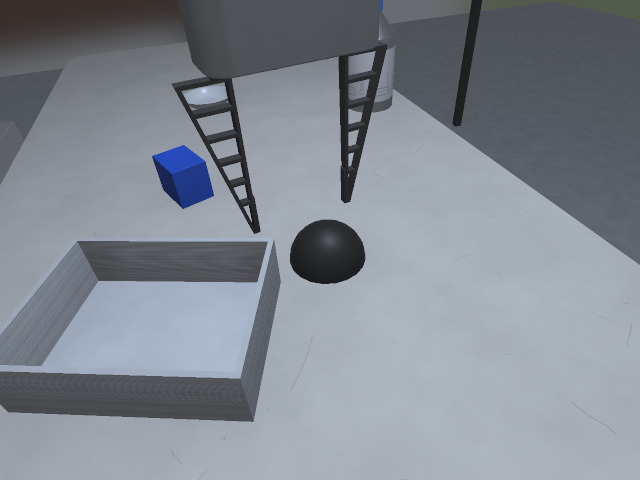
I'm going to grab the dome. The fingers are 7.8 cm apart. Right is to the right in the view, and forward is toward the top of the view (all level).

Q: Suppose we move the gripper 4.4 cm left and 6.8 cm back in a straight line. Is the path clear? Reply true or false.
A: false
